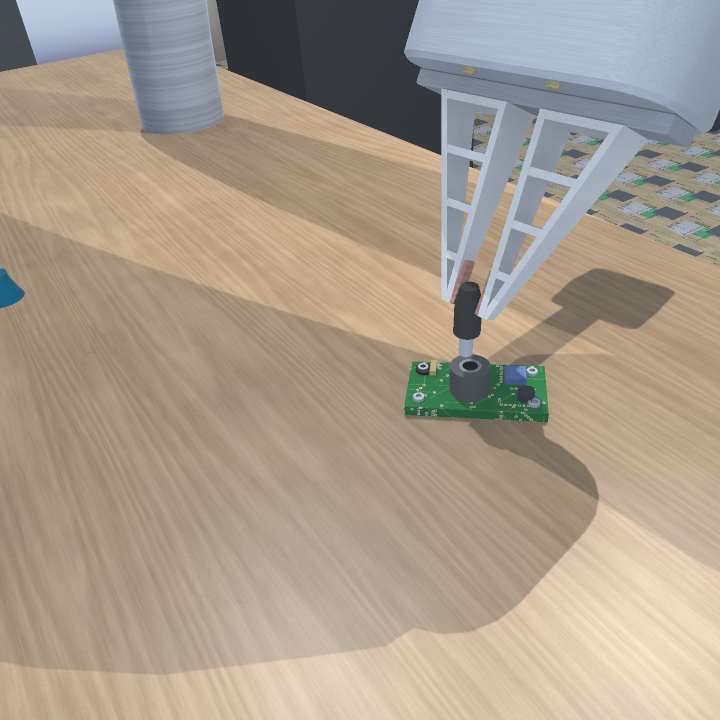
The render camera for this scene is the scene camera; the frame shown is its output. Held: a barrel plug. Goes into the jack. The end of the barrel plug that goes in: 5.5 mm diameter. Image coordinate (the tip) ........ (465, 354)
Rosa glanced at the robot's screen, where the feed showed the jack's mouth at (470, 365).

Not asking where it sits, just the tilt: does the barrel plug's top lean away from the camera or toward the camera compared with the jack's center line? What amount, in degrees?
2 degrees toward
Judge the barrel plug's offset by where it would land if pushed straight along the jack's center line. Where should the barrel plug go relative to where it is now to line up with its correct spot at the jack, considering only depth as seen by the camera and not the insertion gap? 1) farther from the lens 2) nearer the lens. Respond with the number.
1
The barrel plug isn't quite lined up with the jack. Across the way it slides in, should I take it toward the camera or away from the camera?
away
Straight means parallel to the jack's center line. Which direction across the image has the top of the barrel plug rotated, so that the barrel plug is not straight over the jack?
Right
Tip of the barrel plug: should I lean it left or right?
Right.
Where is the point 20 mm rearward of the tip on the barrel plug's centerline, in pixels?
(468, 312)
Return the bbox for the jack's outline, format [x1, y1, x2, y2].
[462, 361, 478, 370]
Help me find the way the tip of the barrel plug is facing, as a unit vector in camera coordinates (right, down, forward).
[0.04, 0.79, 0.61]
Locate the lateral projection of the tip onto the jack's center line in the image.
(470, 351)
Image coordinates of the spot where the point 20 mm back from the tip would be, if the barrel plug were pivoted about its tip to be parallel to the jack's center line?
(466, 311)
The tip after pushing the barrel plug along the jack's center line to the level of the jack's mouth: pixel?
(465, 369)
